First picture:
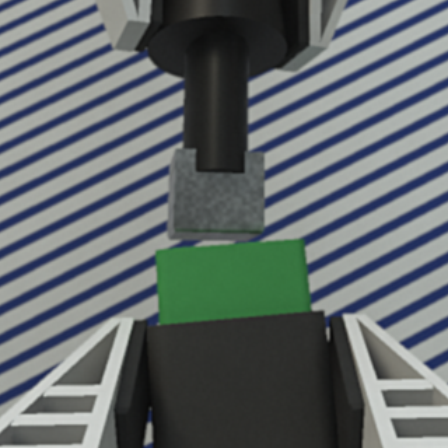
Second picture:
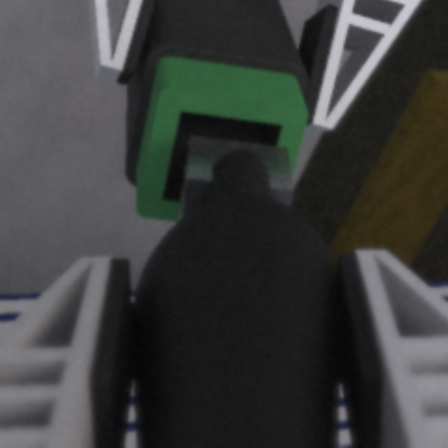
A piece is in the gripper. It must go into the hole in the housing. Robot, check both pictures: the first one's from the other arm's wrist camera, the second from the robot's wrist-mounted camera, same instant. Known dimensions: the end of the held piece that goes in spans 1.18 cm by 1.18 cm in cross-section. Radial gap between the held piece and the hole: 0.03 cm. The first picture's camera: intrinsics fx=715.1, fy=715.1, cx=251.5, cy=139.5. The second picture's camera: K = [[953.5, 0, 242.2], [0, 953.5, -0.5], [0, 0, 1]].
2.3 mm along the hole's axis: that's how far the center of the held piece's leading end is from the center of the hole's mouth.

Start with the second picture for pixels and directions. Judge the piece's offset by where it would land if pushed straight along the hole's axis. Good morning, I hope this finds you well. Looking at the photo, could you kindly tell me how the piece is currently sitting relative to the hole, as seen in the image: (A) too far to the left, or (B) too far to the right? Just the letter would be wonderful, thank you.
B
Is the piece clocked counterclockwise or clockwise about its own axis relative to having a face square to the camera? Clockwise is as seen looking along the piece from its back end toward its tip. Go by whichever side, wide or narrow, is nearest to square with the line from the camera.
clockwise
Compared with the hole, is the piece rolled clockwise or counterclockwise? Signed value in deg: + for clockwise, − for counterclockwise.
-3
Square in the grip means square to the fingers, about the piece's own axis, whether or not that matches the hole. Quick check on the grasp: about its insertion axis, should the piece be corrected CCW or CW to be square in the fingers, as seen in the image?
CCW
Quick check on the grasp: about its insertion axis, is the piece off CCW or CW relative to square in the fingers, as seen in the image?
CW
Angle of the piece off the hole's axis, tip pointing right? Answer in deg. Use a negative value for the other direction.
+4
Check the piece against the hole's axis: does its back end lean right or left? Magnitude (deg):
left, 4°
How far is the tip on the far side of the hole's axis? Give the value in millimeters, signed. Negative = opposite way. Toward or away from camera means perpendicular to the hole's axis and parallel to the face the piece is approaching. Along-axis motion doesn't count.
+2
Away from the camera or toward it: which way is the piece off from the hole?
away
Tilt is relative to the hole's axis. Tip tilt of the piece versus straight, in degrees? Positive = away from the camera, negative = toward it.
+4°
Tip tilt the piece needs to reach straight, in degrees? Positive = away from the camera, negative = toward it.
-4°
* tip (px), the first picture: (213, 236)
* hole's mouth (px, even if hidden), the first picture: (225, 252)
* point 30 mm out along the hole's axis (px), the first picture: (208, 44)
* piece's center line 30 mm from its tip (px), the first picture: (217, 30)
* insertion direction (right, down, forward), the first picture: [0.09, 0.96, -0.25]
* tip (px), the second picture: (232, 182)
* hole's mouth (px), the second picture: (221, 162)
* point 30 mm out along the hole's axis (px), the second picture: (247, 329)
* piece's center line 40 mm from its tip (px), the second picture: (237, 425)
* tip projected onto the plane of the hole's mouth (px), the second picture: (230, 172)
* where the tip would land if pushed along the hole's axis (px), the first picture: (214, 253)
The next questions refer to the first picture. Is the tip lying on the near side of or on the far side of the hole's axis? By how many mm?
far side, 1 mm
